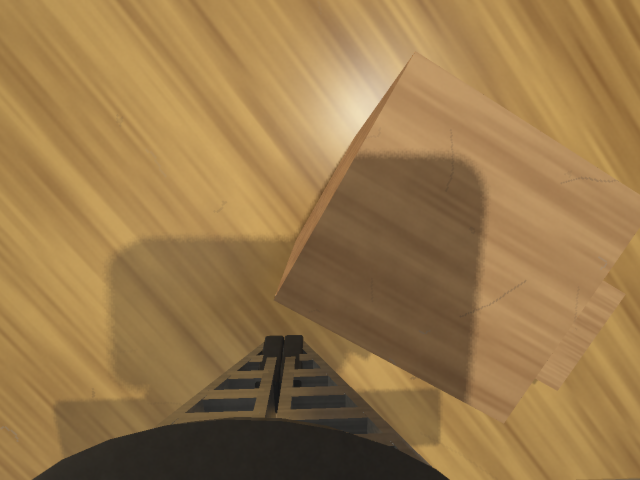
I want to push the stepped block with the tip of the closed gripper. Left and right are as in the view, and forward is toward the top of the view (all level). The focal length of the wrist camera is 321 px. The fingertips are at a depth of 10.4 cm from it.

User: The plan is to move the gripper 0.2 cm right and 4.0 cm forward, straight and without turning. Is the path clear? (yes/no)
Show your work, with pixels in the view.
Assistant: Path of the gripper's tip: (285, 348) to (290, 224)
Height above the table: 1.4 cm to 1.4 cm
After 1.2 cm, the body of the gripper hits the stepped block at (502, 421).
Answer: no

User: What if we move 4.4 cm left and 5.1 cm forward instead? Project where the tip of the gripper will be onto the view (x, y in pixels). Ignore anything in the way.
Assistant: (133, 189)
